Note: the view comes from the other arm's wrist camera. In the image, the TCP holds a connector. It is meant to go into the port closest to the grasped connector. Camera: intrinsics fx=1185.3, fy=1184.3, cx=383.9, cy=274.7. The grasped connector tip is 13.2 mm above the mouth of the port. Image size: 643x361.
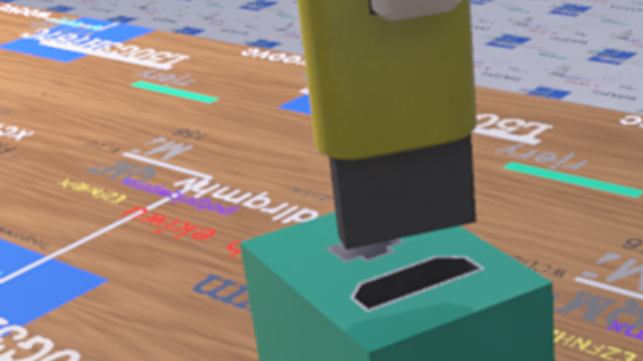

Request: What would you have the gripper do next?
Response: Roll the connector 14 degrees counterclockwise, as seen from its tail end. Shift the connector 0.6 mm right and 5.5 mm to the far side. Then guide it straight in.
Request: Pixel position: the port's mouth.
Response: x=412, y=279
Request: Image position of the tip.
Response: x=404, y=226
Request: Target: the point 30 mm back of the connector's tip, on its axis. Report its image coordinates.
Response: x=389, y=56
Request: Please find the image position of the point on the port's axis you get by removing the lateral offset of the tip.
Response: x=407, y=212
